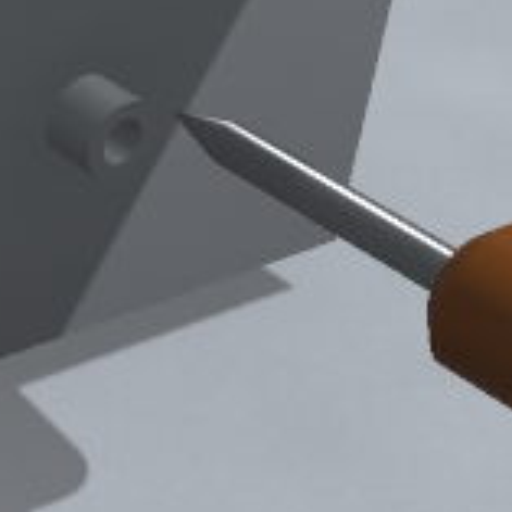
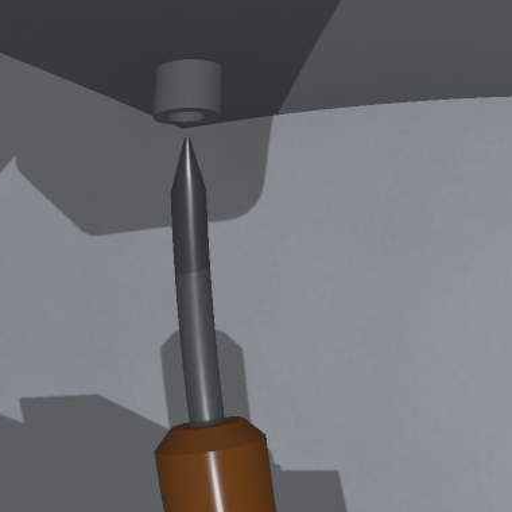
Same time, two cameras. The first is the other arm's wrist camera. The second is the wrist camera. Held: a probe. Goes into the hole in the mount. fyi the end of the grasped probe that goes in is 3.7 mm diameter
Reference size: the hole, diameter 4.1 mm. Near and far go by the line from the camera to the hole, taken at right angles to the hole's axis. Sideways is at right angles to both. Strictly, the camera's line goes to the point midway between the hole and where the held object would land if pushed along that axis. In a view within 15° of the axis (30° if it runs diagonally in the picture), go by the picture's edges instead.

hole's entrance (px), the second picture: x=186, y=116
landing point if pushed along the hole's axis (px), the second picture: x=188, y=105
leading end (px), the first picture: x=177, y=112
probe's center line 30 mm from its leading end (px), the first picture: x=477, y=290
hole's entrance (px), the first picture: x=122, y=141
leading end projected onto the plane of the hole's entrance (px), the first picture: x=149, y=95
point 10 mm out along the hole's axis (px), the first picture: x=207, y=196
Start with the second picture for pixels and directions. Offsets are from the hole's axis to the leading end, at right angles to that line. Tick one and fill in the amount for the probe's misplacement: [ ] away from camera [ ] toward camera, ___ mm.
Toward camera, 4 mm
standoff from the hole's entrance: 3 mm
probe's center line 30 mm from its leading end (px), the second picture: x=209, y=435
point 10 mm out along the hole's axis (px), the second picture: x=184, y=208
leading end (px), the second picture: x=187, y=137
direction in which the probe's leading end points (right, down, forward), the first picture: [-0.61, -0.47, 0.64]
